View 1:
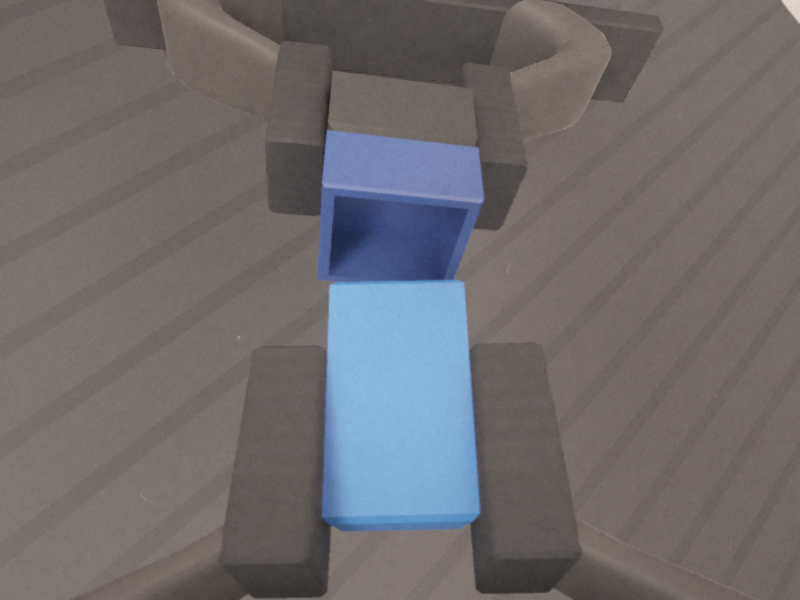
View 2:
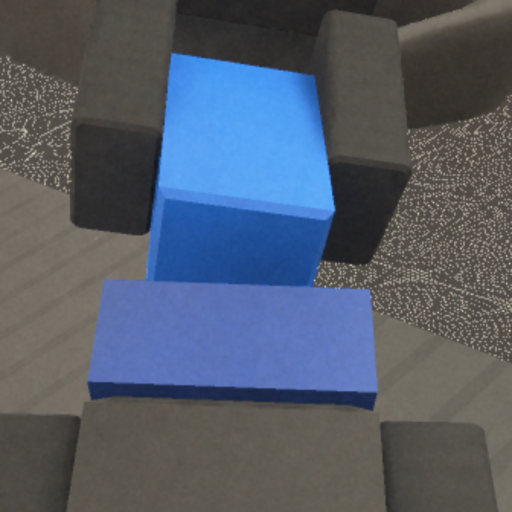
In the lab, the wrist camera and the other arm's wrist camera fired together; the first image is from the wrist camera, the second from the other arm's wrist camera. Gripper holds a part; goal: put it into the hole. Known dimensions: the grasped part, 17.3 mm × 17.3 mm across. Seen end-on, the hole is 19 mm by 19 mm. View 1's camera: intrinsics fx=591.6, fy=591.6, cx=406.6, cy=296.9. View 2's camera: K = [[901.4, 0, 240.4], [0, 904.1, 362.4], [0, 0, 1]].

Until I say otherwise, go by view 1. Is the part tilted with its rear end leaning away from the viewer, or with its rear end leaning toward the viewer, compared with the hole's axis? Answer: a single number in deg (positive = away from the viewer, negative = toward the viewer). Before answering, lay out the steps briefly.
Tip at [397, 305]
20 mm back along its center line: [399, 447]
If it were straight, that would be at [397, 440]
The difference has a component of 9.2 px away from the viewer
At about 2.77 px/mm, that's 9.2 / 2.77 = 3.3 mm
Its rear end leans asin(3.3 / 20) = 9° that way, so its tip points toward the viewer
Answer: 9
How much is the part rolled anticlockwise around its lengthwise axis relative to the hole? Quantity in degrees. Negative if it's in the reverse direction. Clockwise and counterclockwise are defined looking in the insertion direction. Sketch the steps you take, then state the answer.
Across its tip, its midline runs from [341, 306] to [452, 304]
Matched to the hole, that would run from [341, 302] to [451, 307]
So it's rolled about 8° anticlockwise
Answer: 8
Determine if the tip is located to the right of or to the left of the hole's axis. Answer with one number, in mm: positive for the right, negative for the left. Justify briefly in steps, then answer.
Tip at [397, 305], hole at [393, 244]
Gap along the axis ≈ 11.1 mm
Pushed straight in, it lands at [397, 244]
Its miss has a component of 3.8 px to the right
Scale that way ≈ 6.52 px/mm
Offset = 3.8 / 6.52 = 0.6 mm
Answer: 0.6
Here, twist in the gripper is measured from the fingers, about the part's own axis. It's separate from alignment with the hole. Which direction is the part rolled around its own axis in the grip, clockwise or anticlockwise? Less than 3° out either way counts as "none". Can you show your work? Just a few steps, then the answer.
Across its tip, its midline runs from [341, 306] to [452, 304]
Square in the fingers, that would run from [341, 306] to [452, 304]
So it's rolled about 0°
Answer: none
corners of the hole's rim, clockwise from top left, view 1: [334, 195], [468, 208], [441, 284], [328, 275]
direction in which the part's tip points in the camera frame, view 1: [-0.02, -0.91, 0.41]
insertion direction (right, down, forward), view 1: [-0.01, -0.83, 0.56]
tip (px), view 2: [233, 273]
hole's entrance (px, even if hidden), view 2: [235, 360]
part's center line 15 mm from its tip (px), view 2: [232, 191]
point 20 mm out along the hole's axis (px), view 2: [241, 212]
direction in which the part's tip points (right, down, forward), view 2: [0.01, 0.70, -0.72]
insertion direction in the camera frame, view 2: [-0.03, 0.80, -0.60]
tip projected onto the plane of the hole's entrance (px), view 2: [228, 360]
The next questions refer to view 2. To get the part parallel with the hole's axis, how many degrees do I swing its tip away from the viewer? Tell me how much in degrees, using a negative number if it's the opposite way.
9
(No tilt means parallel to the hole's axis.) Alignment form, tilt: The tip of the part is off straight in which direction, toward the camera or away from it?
The tip is off straight by 9° toward the camera.
